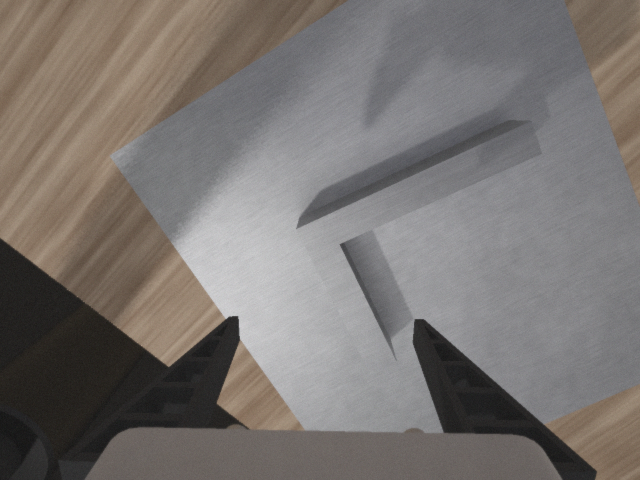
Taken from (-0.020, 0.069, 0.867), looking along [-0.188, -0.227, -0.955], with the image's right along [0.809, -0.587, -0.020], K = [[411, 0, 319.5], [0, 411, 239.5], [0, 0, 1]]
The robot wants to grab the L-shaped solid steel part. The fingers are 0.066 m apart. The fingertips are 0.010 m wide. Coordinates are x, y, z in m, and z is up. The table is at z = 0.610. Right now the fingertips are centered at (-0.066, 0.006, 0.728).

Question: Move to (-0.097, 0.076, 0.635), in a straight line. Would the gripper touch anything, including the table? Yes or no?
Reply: No

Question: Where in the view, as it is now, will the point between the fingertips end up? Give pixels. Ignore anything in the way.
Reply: (212, 184)

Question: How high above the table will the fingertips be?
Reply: 0.025 m

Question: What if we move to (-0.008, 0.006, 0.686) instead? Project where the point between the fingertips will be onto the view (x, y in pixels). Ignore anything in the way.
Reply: (432, 215)

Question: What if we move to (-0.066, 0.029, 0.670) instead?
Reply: (299, 238)
